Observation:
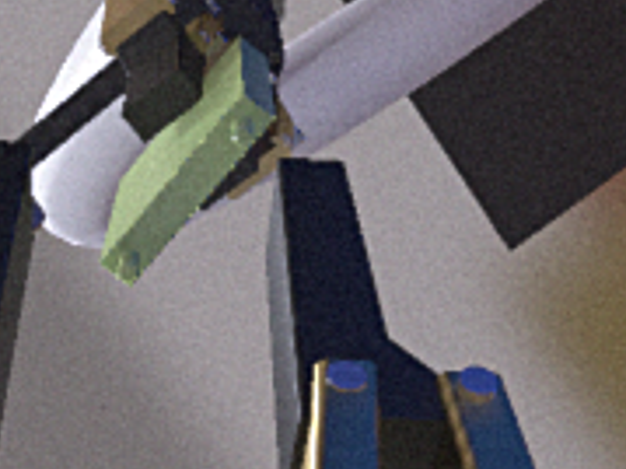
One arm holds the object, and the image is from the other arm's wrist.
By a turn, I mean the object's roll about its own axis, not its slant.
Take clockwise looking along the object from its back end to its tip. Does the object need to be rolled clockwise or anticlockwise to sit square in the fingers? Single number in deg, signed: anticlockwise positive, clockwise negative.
13

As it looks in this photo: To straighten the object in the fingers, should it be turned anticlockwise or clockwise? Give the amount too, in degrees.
13° clockwise

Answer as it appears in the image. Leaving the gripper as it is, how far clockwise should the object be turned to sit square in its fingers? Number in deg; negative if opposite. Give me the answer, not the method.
13
